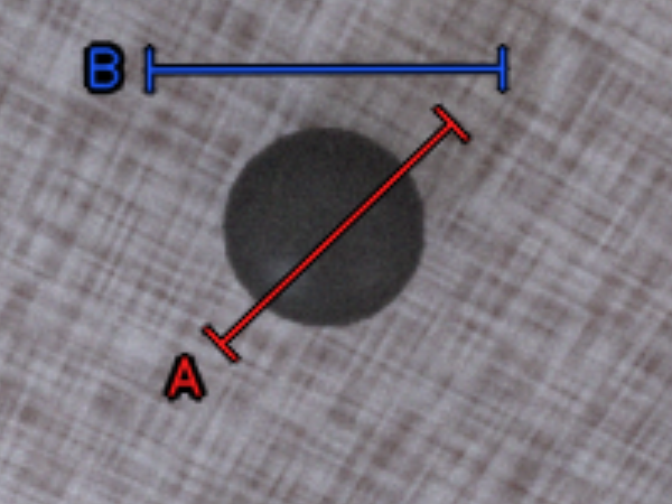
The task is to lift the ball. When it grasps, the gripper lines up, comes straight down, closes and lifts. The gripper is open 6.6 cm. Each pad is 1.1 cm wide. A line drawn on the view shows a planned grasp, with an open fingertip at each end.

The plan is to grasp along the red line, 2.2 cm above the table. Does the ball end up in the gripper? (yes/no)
yes
